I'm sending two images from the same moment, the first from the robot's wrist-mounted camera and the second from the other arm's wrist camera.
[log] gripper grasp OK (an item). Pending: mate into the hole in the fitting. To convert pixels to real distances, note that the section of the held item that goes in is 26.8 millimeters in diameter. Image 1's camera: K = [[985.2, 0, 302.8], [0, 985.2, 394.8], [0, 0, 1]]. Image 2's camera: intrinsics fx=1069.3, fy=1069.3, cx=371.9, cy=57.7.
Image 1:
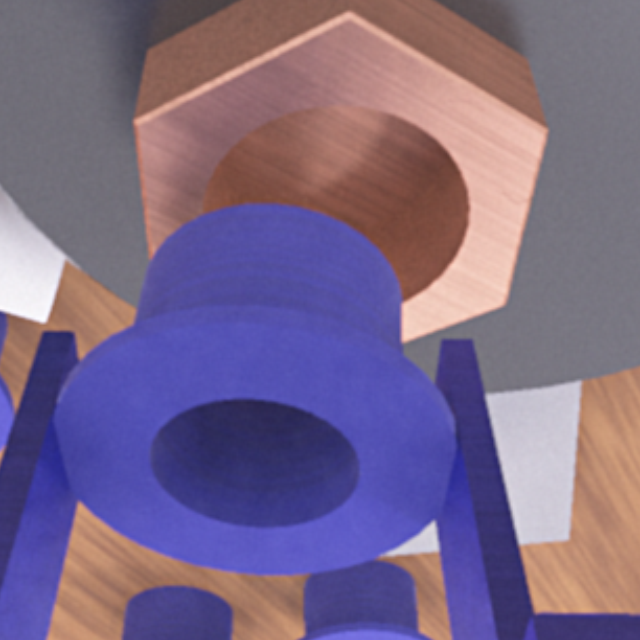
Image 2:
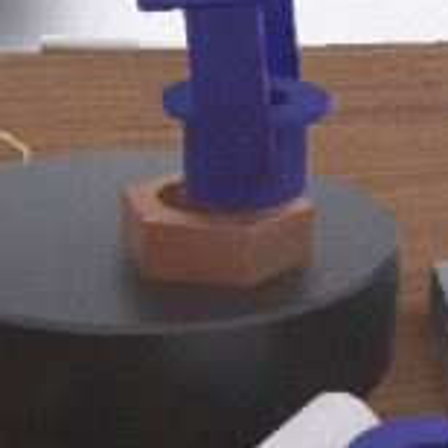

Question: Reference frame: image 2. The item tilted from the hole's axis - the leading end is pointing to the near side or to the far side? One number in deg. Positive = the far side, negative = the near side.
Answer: +3.2

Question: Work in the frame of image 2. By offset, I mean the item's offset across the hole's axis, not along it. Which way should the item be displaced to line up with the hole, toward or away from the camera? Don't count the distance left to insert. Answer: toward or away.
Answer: away

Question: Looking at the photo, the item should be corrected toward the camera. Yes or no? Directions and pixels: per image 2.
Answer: No
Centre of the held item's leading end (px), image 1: [272, 308]
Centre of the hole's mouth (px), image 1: [335, 223]
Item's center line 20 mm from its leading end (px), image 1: [255, 461]
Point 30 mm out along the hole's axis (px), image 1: [344, 458]
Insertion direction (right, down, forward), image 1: [0.00, -0.75, 0.66]
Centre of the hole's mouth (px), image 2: [217, 195]
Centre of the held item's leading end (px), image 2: [244, 186]
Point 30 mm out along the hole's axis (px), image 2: [221, 66]
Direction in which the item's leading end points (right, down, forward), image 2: [-0.06, 0.97, 0.25]
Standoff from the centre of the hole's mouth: 4.9 mm
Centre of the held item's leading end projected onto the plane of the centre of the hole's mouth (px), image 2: [243, 207]
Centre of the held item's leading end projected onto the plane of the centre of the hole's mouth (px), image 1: [273, 276]

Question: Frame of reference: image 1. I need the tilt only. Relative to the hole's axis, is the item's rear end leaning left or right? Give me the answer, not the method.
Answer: Left

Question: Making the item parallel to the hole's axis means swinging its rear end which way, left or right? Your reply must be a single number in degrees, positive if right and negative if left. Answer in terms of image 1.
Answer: +3.2
